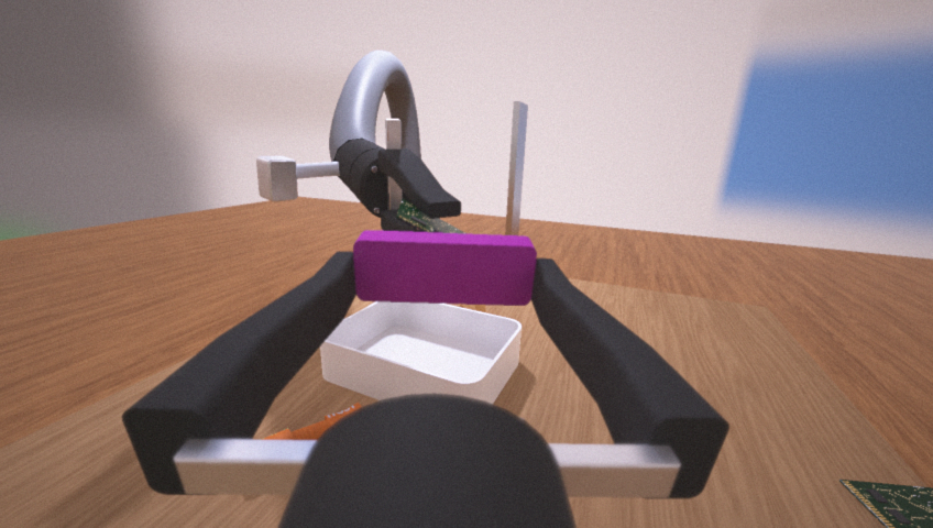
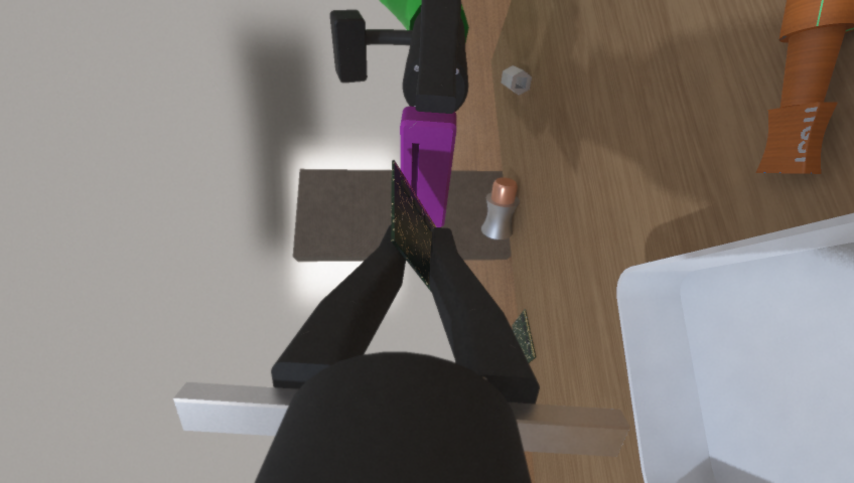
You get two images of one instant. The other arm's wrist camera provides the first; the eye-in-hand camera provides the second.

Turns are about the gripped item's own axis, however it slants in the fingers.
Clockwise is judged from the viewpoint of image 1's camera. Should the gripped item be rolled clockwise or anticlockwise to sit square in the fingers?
Anticlockwise

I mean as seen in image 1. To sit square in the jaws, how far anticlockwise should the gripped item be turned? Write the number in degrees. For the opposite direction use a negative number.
+28

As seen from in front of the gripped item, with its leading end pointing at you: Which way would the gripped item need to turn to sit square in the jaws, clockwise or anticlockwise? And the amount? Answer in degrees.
Anticlockwise, 28°

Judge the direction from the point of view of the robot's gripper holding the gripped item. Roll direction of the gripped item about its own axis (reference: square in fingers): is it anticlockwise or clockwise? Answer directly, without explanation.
Anticlockwise

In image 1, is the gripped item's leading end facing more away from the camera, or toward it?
Toward
